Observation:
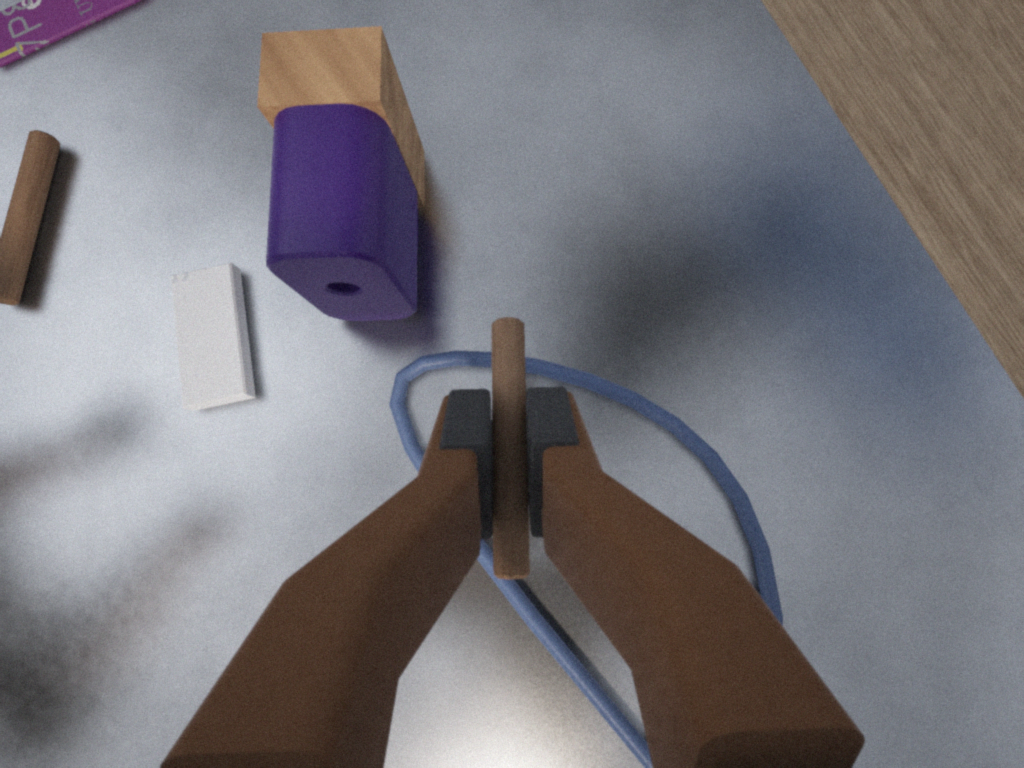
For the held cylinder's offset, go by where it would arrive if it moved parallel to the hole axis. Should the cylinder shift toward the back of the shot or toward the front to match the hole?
Toward the back
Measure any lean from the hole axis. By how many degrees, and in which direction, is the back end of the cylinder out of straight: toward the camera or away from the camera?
3°, toward the camera
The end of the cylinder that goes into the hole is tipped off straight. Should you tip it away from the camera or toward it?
toward
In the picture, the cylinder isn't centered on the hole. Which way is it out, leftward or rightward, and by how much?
Rightward, 41.0 mm
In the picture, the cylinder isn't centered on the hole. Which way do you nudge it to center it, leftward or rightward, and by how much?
Leftward, 41.0 mm
